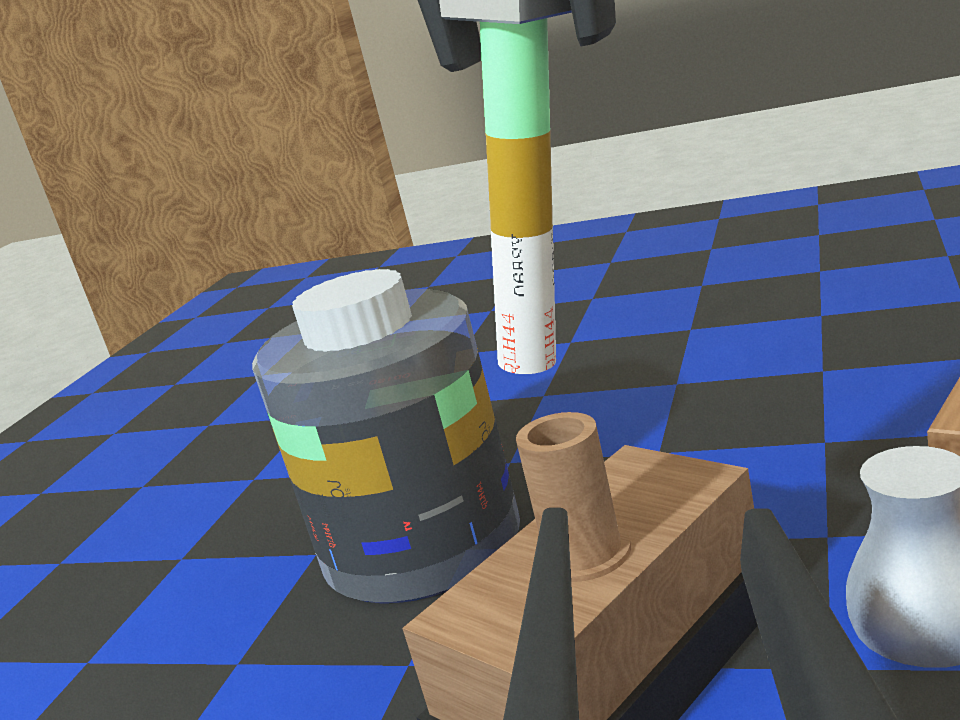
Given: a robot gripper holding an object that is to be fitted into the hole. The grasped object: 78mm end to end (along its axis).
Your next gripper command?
Swing the object's tail end 9.8° to the left and 4.3° further from the camera, pivoting on its lower end. Shift the object 2.5 mm to the right and 2.2 mm further from the camera. Then push it straight in.
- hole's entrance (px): (555, 431)
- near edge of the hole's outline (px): (558, 444)
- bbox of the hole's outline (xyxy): [527, 417, 584, 445]
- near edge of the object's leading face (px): (529, 373)
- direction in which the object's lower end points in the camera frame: [0.06, 0.90, 0.43]
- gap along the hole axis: 18.0 mm
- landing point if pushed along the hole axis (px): (545, 438)
